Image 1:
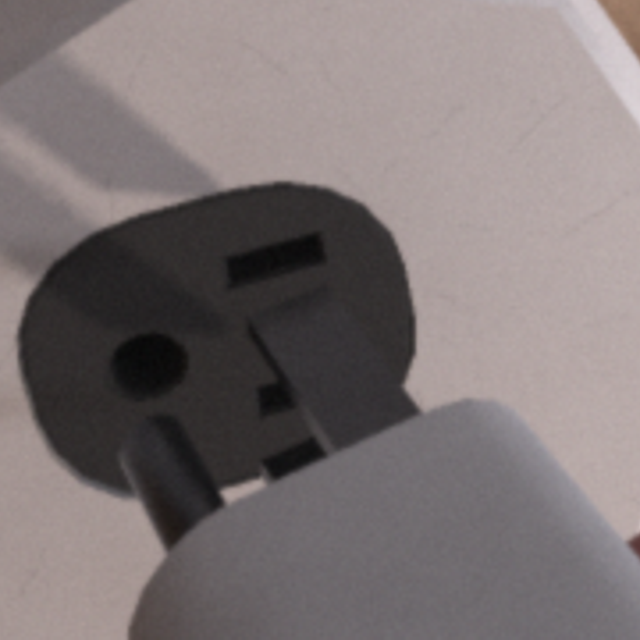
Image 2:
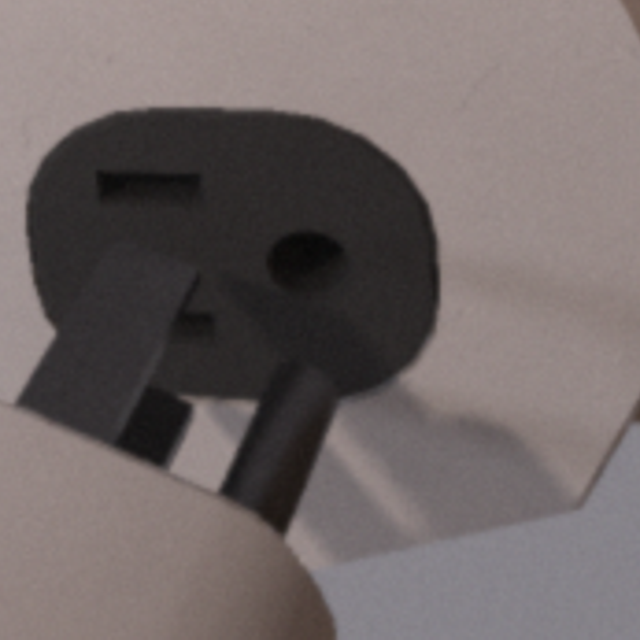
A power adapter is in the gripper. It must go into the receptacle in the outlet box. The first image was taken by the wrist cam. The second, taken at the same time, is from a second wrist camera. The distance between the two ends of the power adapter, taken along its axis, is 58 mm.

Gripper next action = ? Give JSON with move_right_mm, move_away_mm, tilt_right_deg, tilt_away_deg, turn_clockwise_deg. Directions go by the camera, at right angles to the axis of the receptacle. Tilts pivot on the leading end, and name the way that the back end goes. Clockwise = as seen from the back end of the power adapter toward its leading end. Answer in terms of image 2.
{"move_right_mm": -0.1, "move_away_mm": -1.1, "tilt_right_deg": 18, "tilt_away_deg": -2, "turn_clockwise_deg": -7}
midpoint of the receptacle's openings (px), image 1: (222, 345)
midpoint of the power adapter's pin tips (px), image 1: (227, 406)
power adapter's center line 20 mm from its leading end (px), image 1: (345, 601)
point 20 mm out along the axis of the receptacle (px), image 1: (243, 558)
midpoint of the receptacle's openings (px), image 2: (228, 262)
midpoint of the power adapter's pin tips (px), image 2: (225, 352)
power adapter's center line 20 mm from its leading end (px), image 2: (110, 585)
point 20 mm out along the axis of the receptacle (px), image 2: (216, 490)
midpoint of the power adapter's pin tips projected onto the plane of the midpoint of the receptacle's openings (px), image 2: (229, 274)
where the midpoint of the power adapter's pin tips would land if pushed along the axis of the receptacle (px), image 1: (220, 334)
